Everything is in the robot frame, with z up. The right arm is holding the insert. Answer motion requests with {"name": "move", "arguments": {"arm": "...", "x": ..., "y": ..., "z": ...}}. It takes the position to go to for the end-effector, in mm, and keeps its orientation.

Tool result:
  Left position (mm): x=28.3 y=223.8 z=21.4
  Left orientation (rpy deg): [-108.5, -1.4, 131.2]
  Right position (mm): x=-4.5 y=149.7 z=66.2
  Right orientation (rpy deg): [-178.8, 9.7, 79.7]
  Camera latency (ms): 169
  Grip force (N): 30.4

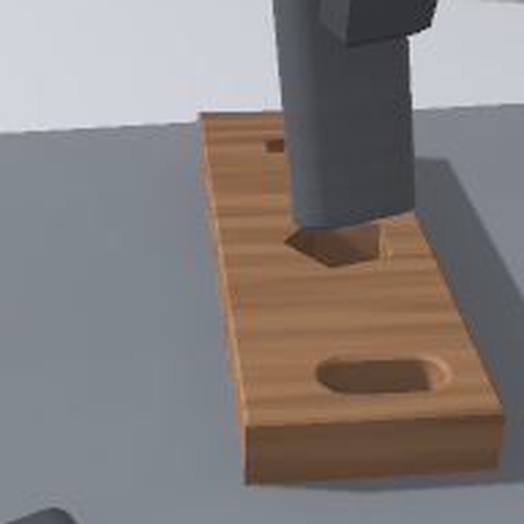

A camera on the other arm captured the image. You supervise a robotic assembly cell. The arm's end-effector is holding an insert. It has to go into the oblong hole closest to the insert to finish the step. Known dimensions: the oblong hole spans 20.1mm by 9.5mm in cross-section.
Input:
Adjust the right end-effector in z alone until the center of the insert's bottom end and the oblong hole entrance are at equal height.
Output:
{"name": "move", "arguments": {"arm": "right", "x": -4.5, "y": 149.7, "z": 39.3}}
